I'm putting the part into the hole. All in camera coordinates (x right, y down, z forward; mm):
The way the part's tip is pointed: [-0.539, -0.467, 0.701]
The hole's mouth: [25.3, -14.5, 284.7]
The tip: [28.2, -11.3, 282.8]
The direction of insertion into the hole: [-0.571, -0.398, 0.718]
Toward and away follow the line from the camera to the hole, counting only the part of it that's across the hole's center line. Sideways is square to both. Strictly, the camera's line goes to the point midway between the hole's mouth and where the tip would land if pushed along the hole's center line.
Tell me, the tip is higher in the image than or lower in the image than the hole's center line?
Lower
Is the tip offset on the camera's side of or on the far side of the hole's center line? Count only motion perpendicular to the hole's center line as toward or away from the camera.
Far side
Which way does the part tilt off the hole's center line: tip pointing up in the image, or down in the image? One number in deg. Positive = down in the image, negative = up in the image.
-4
